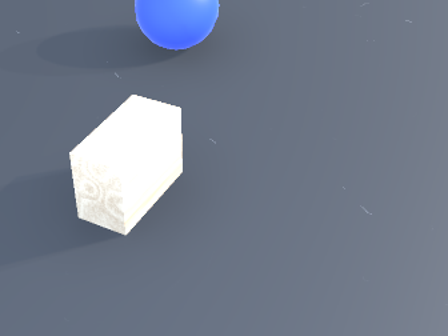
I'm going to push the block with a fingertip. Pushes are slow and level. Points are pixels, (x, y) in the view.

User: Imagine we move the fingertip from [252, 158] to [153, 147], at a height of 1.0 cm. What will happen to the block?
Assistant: It slides, and turns counterclockwise by about 25° (seen from above).
